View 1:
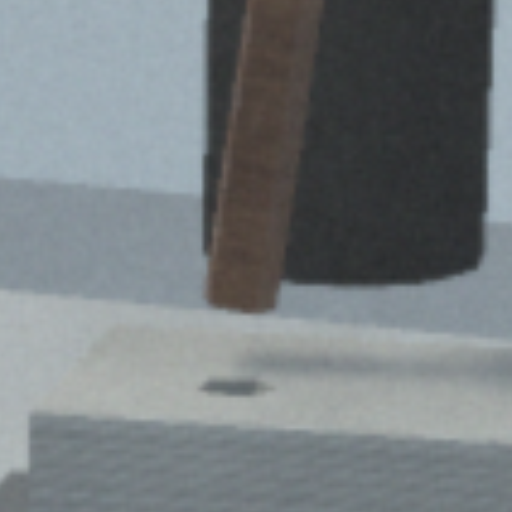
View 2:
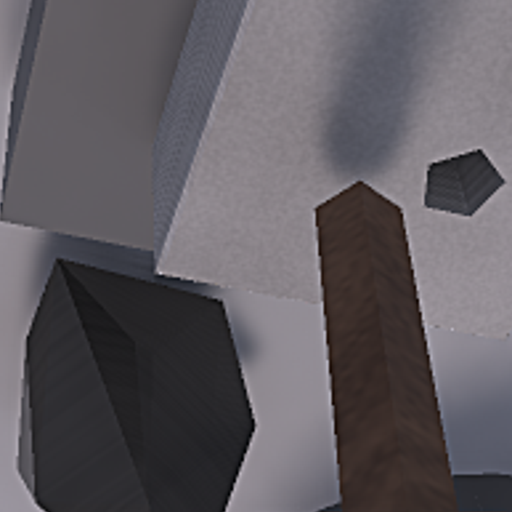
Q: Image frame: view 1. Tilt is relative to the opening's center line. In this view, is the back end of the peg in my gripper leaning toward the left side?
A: No
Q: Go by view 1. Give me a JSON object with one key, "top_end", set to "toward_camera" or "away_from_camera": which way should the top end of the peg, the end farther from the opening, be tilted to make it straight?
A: {"top_end": "toward_camera"}
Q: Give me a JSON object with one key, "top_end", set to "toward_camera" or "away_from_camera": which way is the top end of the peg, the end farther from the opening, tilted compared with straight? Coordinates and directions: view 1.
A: {"top_end": "away_from_camera"}
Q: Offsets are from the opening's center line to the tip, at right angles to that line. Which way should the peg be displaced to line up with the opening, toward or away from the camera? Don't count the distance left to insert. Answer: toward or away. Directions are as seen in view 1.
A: toward
